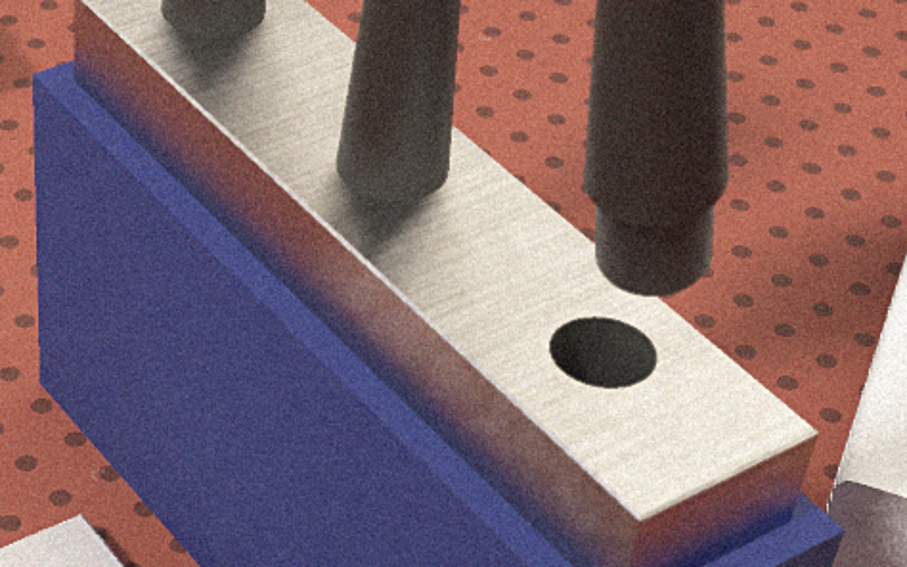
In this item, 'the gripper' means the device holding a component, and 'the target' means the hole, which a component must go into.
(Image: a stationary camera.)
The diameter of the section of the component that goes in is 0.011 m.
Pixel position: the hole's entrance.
(603,352)

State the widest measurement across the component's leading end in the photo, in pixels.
111

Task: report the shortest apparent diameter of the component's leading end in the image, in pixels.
79

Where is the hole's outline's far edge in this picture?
(611,318)

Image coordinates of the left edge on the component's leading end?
(598,251)

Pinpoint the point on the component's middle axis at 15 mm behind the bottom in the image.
(656,141)

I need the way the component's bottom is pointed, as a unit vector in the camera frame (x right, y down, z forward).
[0.16, 0.59, 0.80]

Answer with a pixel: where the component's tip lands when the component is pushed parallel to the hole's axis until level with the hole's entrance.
(615,420)

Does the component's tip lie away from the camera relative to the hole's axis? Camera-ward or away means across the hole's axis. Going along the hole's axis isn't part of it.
no

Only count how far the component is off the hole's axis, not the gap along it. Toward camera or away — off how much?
10.2 mm toward the camera.

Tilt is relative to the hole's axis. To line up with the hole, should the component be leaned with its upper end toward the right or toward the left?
Its upper end should be leaned toward the right.

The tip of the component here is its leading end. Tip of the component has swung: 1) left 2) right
2

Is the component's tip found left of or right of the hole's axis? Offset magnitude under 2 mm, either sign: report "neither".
right

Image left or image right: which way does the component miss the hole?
Image right

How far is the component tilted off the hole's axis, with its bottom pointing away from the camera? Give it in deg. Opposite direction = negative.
+9.2

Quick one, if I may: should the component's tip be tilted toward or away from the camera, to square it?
Toward
